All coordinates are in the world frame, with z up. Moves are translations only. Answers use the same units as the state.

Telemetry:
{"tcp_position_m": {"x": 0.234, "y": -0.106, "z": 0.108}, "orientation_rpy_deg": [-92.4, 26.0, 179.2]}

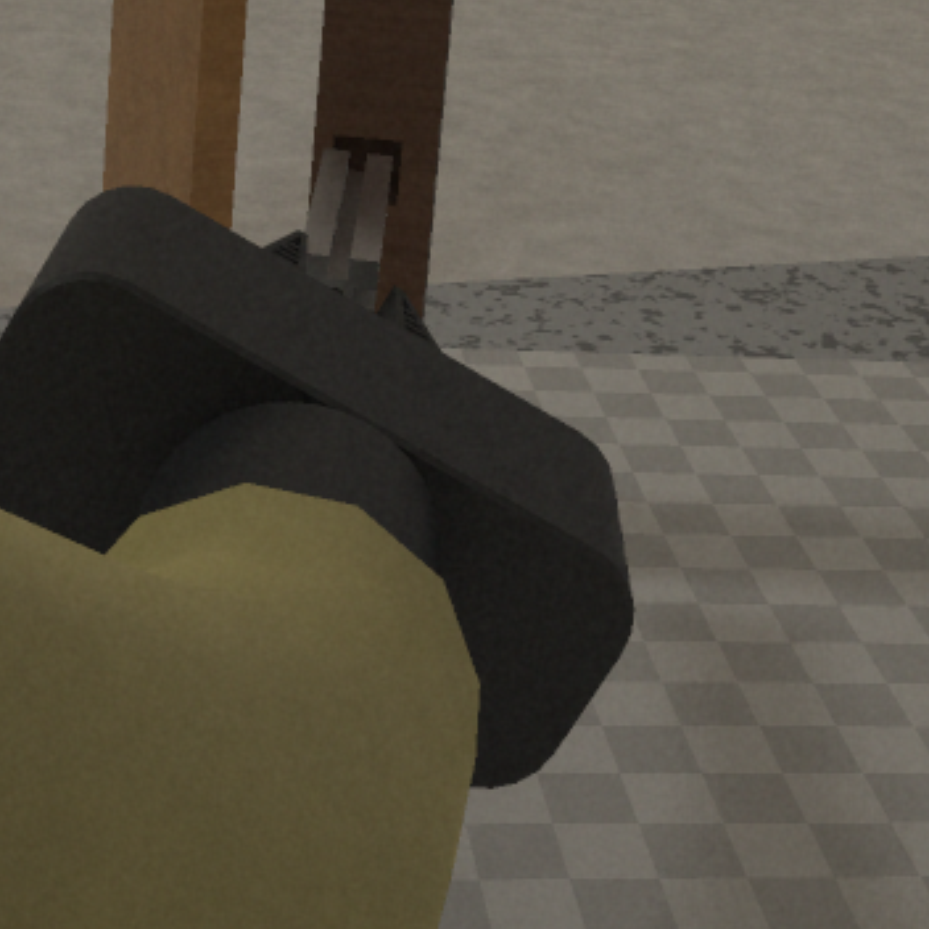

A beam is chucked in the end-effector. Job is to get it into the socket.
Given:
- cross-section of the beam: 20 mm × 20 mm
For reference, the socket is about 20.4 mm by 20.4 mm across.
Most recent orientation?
[-92.4, 26.0, 179.2]

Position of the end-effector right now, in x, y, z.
{"x": 0.234, "y": -0.106, "z": 0.108}
